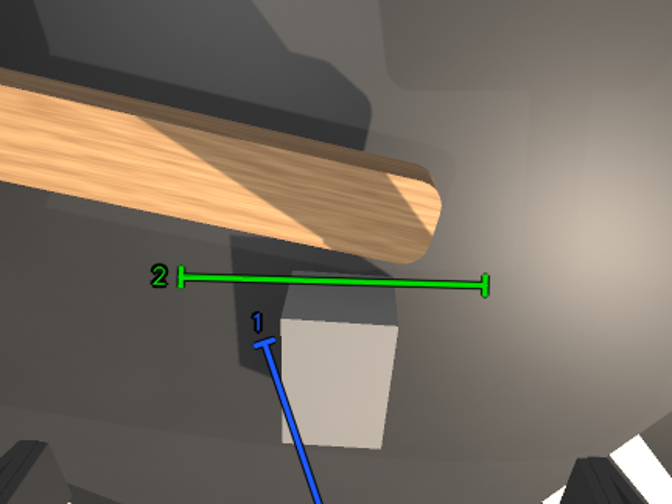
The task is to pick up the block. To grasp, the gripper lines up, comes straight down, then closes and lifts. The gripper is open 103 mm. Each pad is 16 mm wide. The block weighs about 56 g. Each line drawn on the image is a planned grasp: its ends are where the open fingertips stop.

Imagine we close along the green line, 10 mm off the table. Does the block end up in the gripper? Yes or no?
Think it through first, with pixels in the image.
Open fingertips: (181, 276) and (485, 285)
Way in: clear.
The fingers overlap it by 22 mm from their tips.
Width at the pads: 35 mm
Once gripped, the pads press on it head-on.
Weight: about 56 g
Center of mass: (337, 361), 26 mm horizontally from the middle of where it's gripped
The pads can hold that.
Answer: Yes
